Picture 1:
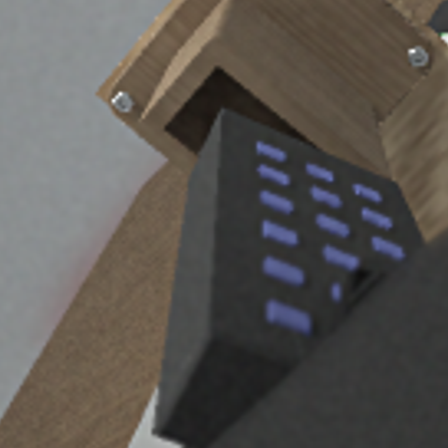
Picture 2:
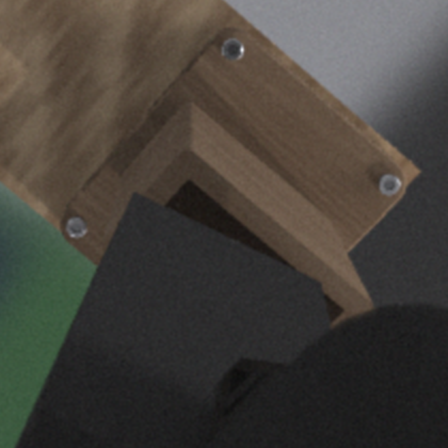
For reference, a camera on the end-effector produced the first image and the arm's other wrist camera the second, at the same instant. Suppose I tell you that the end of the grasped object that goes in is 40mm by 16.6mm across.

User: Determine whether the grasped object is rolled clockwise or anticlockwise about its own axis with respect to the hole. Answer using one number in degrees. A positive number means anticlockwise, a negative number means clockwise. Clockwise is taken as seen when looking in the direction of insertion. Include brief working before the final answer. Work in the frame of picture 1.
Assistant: Across its leading end, its midline runs from (208, 143) to (376, 214)
Matched to the hole, that would run from (221, 122) to (362, 233)
So it's rolled about 15° anticlockwise
Answer: 15

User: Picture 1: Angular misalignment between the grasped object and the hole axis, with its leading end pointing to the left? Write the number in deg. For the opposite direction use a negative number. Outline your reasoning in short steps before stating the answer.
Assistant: Leading end at (294, 179)
50 mm back along its center line: (313, 296)
If it were straight, that would be at (294, 299)
The difference has a component of 18.5 px to the right
At about 6.52 px/mm, that's 18.5 / 6.52 = 2.8 mm
Its back end leans asin(2.8 / 50) = 3° that way, so its leading end points to the left
Answer: 3

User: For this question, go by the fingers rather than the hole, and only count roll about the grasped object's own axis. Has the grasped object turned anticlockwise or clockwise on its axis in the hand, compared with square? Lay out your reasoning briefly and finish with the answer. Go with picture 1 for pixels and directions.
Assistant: Across its leading end, its midline runs from (208, 143) to (376, 214)
Square in the fingers, that would run from (221, 122) to (362, 233)
So it's rolled about 15° anticlockwise
Answer: anticlockwise

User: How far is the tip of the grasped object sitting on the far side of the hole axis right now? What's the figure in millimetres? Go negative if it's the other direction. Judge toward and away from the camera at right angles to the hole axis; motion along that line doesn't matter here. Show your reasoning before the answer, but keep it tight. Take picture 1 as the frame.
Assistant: Picture 1: leading end at (294, 179), hole at (266, 159)
Picture 2: leading end at (208, 271), hole at (236, 276)
Let g be the gap along the axis, d the offset away from picture 1's camera, and s the offset to the right in picture 1
s ≈ 5.9 mm
In picture 1 it looks 3.9 mm out along the axis: 0.35 g + 0.94 d - 0.04 s = 3.9
In picture 2 it looks -1.7 mm out along the axis: 0.35 g - 0.92 d - 0.16 s = -1.7
Solving: g = 4.8 mm, d = 2.6 mm
Answer: 2.6
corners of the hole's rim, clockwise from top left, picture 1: (217, 64), (368, 188), (311, 246), (162, 128)
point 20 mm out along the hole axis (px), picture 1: (263, 195)
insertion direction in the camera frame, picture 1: [0.06, -0.27, 0.96]
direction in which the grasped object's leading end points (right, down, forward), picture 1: [0.00, -0.26, 0.97]
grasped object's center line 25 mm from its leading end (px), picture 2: (202, 322)
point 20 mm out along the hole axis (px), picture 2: (242, 315)
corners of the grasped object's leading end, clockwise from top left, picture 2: (136, 194), (316, 282), (279, 346), (103, 261)
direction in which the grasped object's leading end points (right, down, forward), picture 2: [0.15, -0.25, 0.96]
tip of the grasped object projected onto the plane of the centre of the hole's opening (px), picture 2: (208, 263)
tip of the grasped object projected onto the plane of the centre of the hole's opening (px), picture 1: (294, 171)

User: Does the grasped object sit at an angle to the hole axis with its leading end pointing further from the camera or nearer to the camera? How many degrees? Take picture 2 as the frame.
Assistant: 0°

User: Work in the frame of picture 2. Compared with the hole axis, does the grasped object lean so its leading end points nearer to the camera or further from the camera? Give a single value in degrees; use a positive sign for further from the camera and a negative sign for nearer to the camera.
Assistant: 0
